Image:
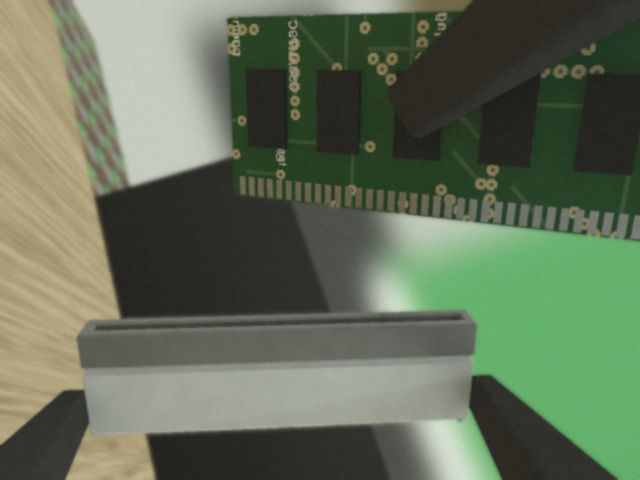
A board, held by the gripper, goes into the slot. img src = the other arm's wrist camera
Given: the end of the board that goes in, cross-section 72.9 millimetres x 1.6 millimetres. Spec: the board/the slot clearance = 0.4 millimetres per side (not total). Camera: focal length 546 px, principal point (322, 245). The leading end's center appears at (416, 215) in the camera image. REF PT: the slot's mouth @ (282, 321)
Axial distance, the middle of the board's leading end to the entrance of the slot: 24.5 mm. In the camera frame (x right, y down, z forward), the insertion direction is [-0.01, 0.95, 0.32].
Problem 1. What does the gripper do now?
Twist the board 28° counterclockwise, as seen from its back end. Move the board 25 mm left and 6 mm away from the camera. Then guide it straight in.

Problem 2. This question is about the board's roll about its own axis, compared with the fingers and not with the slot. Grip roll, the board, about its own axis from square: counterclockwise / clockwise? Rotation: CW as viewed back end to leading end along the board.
counterclockwise

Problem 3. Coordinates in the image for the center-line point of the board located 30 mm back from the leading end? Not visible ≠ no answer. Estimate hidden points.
(428, 30)

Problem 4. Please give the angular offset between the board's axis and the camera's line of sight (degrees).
75°

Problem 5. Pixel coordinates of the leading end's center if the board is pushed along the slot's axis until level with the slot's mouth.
(408, 340)
